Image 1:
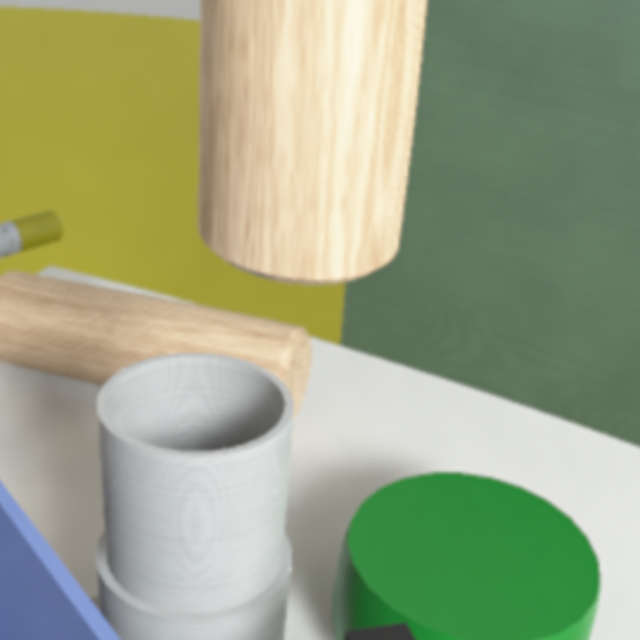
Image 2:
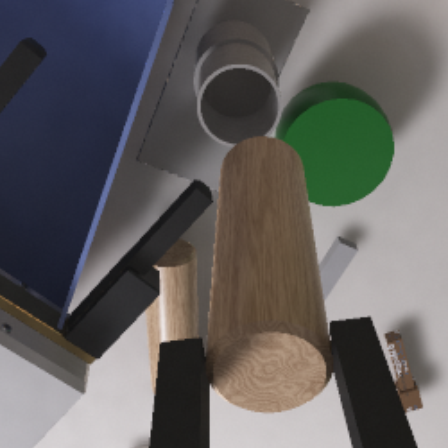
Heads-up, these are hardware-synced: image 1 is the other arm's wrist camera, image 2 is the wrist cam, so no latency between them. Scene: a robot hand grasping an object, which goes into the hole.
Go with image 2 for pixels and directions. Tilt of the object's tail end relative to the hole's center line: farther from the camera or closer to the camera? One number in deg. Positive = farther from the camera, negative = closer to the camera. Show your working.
Leading end at [262, 173]
50 mm back along its center line: [264, 246]
If it were straight, that would be at [273, 237]
The difference has a component of 7.6 px farther from the camera
At about 2.72 px/mm, that's 7.6 / 2.72 = 2.8 mm
Its tail end leans asin(2.8 / 50) = 3° that way, so its leading end points closer to the camera
Answer: +3
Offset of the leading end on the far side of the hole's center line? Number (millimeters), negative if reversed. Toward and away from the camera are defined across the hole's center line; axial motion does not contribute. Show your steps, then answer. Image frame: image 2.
Image 2: leading end at [262, 173], hole at [239, 107]
Image 1: leading end at [297, 241], hole at [195, 400]
Let g be the gap along the axis, d the offset away from image 2's camera, and s the offset to the right in image 2
s ≈ 5.0 mm
In image 2 it looks 25.1 mm out along the axis: 0.31 g + 0.95 d - 0.03 s = 25.1
In image 1 it looks 26.0 mm out along the axis: 0.85 g - 0.24 d + 0.47 s = 26.0
Solving: g = 32.3 mm, d = 16.0 mm
Answer: +16.0
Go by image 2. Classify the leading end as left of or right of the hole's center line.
Right
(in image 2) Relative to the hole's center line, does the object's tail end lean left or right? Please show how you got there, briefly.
Leading end at [262, 173]
50 mm back along its center line: [264, 246]
If it were straight, that would be at [273, 237]
The difference has a component of 9.5 px left
At about 3.15 px/mm, that's 9.5 / 3.15 = 3.0 mm
Its tail end leans asin(3.0 / 50) = 3° that way, so its leading end points right
Answer: Left
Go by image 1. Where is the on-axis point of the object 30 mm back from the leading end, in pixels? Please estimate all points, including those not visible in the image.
[309, 63]
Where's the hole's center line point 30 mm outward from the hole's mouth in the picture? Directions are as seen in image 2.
[242, 133]
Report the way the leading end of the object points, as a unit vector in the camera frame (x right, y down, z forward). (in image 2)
[-0.03, -0.59, 0.81]
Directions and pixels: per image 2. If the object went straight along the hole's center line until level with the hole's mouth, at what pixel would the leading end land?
[256, 142]
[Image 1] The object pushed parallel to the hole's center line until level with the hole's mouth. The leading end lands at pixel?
[288, 410]
